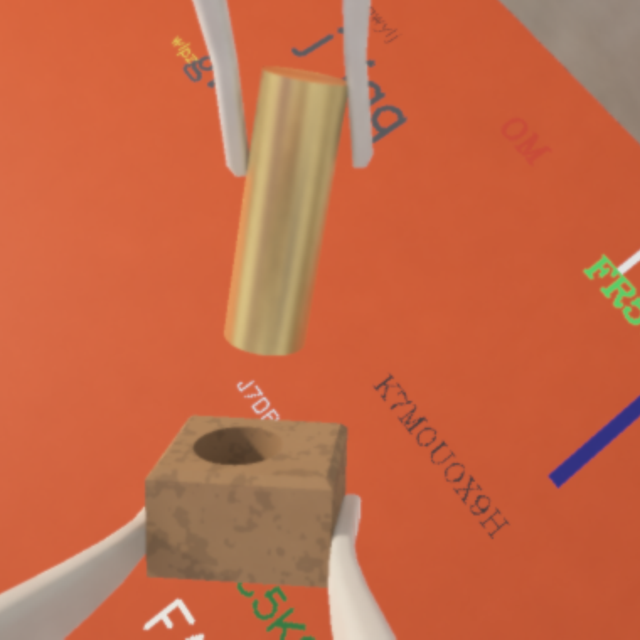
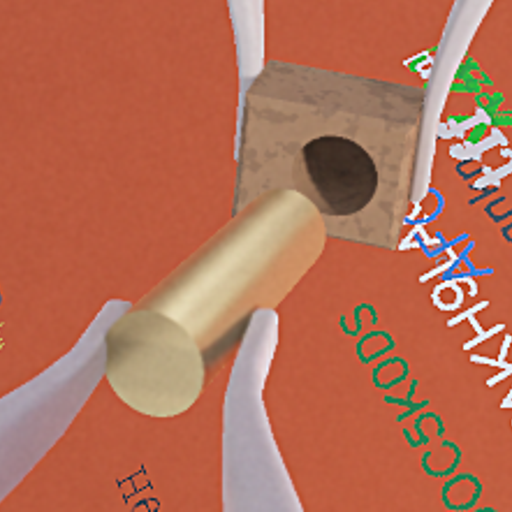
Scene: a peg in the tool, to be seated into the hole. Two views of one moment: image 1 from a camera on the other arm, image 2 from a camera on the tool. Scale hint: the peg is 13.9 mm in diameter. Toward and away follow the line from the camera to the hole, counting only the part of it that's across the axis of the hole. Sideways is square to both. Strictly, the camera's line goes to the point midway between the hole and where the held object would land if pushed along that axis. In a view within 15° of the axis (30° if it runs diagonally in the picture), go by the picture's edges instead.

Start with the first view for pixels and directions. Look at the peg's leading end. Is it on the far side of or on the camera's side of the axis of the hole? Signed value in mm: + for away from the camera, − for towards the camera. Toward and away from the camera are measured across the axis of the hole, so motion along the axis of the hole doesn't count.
0
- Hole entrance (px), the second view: (334, 176)
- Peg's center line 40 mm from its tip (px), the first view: (300, 108)
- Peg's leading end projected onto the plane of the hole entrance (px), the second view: (310, 176)
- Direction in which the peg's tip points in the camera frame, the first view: [-0.19, 0.94, 0.28]
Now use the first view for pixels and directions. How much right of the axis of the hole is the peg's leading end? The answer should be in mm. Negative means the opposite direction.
+4
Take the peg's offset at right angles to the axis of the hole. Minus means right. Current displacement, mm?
-4 mm
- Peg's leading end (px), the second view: (284, 230)
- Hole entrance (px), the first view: (238, 445)
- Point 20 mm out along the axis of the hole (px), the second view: (310, 230)
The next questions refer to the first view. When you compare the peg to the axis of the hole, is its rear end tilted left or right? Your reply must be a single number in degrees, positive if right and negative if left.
+7
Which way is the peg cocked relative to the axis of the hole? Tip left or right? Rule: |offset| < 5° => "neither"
Left
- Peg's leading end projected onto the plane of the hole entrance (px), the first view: (263, 443)
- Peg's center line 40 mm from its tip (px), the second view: (171, 344)
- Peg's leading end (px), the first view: (265, 337)
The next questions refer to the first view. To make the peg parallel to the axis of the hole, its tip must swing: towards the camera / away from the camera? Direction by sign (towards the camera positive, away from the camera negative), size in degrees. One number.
+7
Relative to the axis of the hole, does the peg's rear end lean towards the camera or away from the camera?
Towards
